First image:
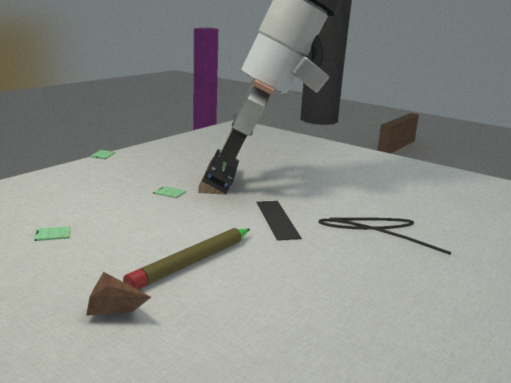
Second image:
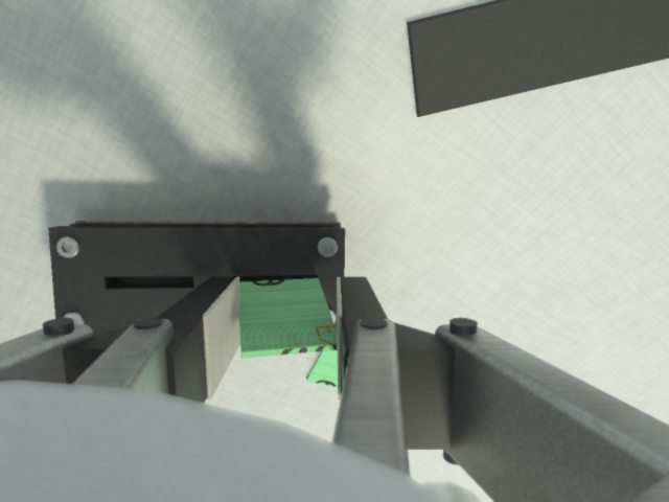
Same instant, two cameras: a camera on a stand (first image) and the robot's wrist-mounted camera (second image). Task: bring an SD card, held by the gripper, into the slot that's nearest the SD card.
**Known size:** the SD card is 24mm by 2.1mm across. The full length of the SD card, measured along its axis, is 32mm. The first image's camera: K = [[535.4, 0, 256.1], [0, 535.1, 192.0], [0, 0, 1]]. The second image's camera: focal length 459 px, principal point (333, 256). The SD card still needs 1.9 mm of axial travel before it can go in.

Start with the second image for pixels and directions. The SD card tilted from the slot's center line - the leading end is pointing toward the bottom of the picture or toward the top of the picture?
Up

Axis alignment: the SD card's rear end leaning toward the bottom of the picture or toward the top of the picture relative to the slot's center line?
Down

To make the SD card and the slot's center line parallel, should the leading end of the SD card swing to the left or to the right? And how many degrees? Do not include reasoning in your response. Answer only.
Right, 7°

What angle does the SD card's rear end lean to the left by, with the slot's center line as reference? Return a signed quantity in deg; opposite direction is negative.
-7

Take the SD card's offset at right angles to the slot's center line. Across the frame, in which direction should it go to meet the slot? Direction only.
left
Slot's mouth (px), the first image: (223, 169)
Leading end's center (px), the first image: (224, 168)
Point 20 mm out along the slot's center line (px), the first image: (231, 156)
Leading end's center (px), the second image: (278, 282)
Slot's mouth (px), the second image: (275, 281)
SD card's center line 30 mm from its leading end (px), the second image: (291, 345)
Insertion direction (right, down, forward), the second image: [-0.09, -0.15, 0.98]
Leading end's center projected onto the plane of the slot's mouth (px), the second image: (278, 281)
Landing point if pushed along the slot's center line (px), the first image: (223, 170)

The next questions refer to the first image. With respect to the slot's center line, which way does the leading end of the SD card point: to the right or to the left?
Right

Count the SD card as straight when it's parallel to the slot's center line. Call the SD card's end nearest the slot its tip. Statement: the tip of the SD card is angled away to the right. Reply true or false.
true
